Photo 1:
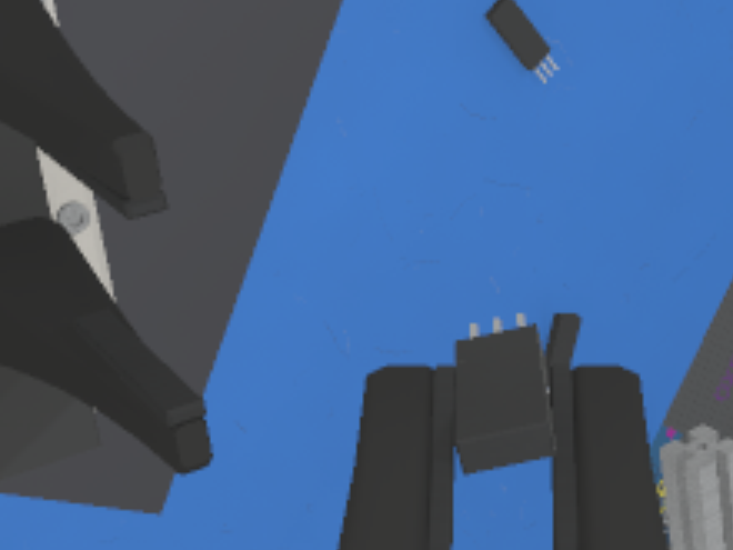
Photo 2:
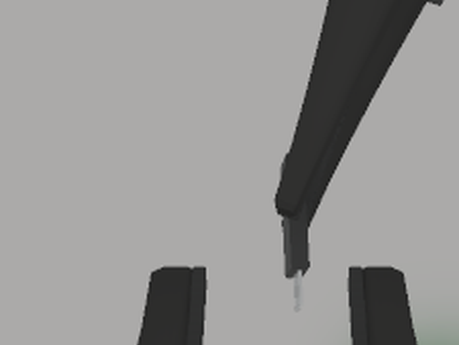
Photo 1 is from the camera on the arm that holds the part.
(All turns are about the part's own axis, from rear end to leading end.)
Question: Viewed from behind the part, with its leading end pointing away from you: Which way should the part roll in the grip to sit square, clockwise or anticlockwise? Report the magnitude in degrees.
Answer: clockwise, 13 degrees
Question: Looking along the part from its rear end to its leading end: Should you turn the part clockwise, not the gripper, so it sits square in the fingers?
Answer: yes
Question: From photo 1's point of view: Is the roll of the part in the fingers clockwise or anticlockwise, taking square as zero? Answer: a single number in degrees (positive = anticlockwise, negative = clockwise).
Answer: 13
